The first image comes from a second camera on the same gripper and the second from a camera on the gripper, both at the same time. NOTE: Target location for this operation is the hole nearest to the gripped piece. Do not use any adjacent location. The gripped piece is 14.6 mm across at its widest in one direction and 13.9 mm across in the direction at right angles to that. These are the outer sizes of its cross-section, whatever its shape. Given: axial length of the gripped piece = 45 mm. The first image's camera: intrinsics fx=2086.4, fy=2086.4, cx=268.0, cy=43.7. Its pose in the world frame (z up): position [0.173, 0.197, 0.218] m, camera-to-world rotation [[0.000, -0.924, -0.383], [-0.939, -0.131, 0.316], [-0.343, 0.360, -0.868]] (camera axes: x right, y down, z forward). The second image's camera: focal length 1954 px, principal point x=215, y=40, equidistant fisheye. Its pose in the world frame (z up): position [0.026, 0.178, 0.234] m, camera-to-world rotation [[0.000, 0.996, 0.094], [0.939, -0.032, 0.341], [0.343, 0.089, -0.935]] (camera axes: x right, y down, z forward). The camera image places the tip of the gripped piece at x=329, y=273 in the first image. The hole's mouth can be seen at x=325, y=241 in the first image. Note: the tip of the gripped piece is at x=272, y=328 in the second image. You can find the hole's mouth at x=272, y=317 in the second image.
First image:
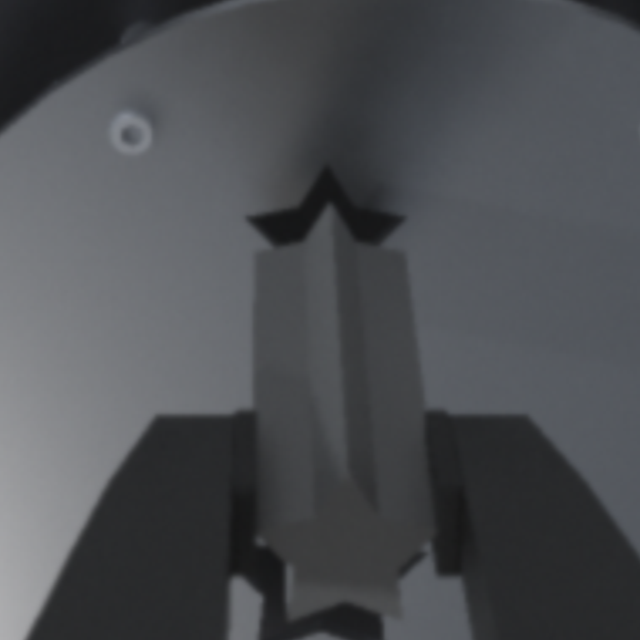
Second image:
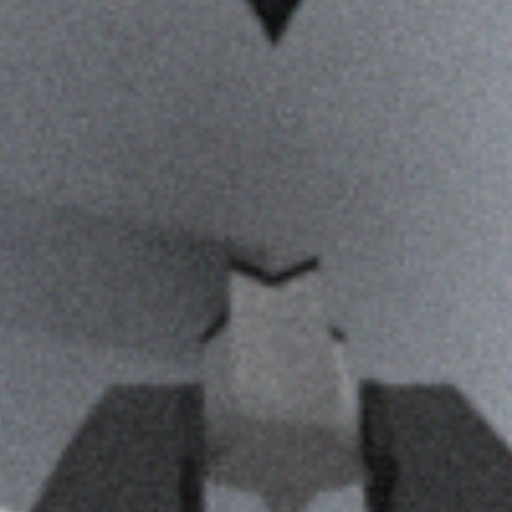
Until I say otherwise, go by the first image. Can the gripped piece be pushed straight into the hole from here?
Yes. It's lined up and straight, so push it straight in.
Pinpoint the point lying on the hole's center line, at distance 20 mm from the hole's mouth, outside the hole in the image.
x=331, y=345
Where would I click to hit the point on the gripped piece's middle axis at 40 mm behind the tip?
x=344, y=520
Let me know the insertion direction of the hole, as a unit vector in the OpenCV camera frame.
[0.00, -0.38, 0.92]
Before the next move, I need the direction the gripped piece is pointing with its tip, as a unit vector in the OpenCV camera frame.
[0.00, -0.39, 0.92]
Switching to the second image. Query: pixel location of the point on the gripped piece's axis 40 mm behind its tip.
x=285, y=438
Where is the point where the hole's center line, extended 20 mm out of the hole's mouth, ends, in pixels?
x=278, y=364
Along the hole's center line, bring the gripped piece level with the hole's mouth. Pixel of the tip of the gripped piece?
x=271, y=314
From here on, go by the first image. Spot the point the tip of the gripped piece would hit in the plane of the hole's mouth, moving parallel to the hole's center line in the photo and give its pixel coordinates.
x=327, y=243
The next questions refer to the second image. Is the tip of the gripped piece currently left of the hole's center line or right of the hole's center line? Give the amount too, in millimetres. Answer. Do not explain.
left, 0.2 mm
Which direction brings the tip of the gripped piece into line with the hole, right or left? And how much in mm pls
right, 0.2 mm
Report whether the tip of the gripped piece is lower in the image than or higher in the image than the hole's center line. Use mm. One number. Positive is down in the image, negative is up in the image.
-0.3
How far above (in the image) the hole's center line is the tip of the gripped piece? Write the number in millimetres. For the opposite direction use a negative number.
0.3
